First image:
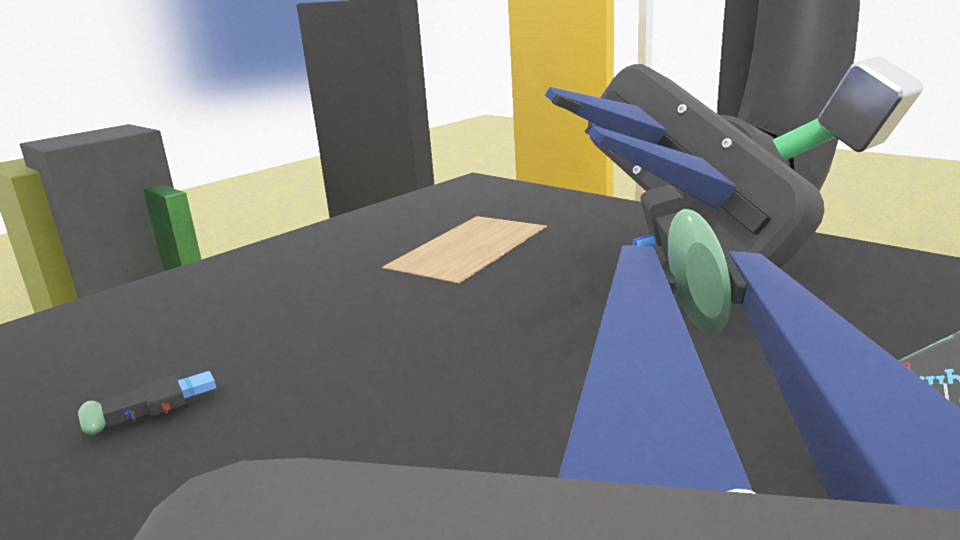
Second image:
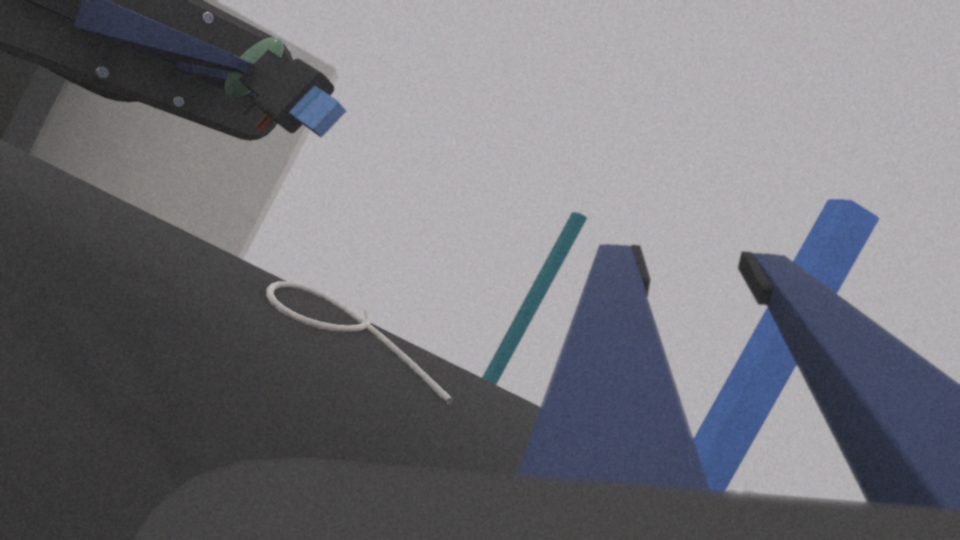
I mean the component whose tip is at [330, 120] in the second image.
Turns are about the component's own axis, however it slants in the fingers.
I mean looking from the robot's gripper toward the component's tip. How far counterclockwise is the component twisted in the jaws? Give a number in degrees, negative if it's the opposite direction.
21

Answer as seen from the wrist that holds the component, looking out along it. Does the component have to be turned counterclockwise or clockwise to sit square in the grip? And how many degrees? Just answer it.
Clockwise, 21°
